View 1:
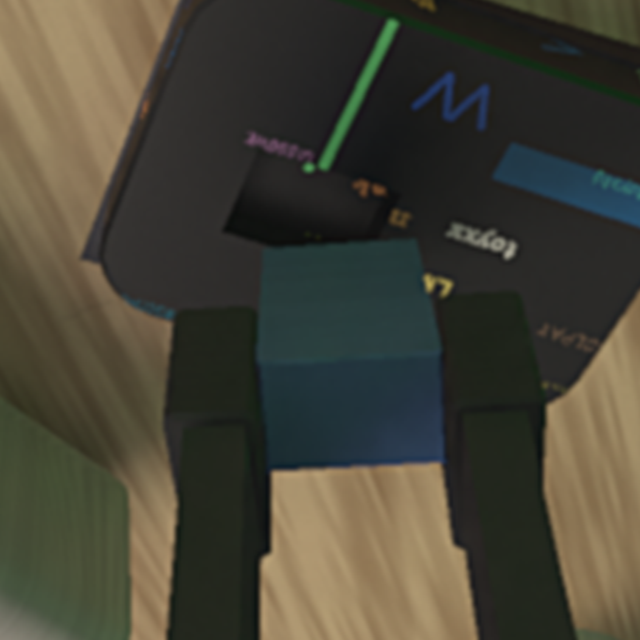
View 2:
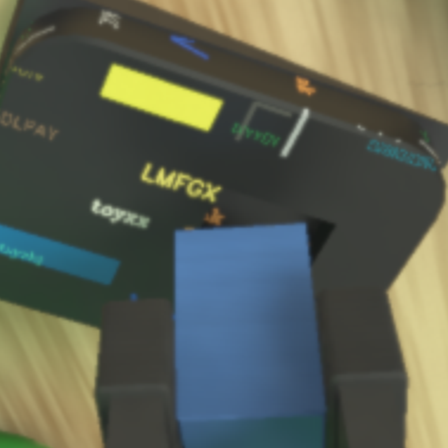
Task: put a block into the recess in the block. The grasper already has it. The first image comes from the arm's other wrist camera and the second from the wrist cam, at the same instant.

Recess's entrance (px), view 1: (310, 213)
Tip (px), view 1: (342, 291)
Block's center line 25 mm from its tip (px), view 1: (351, 393)
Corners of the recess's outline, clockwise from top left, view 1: (258, 148), (402, 194), (359, 274), (221, 232)
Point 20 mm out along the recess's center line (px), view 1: (316, 315)
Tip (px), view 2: (241, 251)
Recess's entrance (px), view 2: (262, 237)
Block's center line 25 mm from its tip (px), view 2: (250, 409)
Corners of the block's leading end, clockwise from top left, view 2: (174, 229), (304, 221), (304, 273), (182, 279)
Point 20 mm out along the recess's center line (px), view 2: (268, 329)
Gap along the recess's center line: 9.3 mm
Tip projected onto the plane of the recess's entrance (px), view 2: (239, 212)
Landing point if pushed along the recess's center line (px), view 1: (338, 245)

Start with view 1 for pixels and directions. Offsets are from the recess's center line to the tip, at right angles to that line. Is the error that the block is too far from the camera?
Yes

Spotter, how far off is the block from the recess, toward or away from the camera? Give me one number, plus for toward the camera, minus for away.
-5.3 mm

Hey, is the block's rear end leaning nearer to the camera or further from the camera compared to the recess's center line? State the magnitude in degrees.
Nearer, 14°

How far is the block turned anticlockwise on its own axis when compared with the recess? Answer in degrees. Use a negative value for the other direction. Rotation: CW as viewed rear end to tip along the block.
26

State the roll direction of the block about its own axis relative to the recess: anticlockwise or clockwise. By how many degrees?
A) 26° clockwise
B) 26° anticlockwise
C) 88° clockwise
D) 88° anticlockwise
B

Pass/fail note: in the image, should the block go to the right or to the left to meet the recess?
To the left

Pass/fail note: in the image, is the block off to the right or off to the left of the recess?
Off to the right
